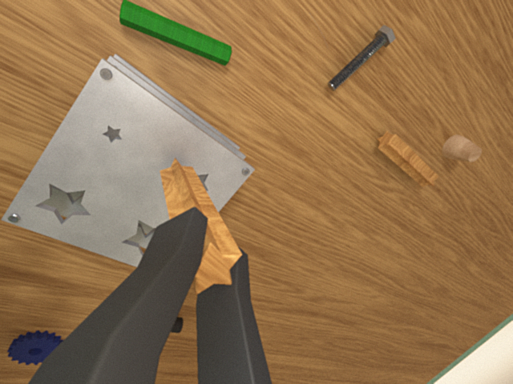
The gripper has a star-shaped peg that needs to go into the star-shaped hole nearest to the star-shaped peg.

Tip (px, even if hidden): (176,173)
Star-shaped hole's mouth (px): (195,183)
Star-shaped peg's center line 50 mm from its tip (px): (188,203)
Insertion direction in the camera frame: [-0.28, -0.48, 0.83]
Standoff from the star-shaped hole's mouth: 9.4 mm
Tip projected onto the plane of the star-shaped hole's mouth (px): (176,167)
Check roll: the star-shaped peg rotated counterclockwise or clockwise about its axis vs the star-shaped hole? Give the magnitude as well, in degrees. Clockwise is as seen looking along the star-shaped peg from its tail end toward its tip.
Clockwise, 14°
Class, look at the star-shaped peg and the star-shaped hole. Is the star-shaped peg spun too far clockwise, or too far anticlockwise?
clockwise
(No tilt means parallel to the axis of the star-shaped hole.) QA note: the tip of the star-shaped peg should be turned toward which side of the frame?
Right
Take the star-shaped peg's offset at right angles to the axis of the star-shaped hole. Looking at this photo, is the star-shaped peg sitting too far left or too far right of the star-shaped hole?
It's sitting too far left.
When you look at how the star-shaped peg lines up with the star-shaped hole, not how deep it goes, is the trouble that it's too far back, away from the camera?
No
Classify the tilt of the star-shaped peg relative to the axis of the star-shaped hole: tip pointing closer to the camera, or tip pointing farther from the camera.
Farther
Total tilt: 8°
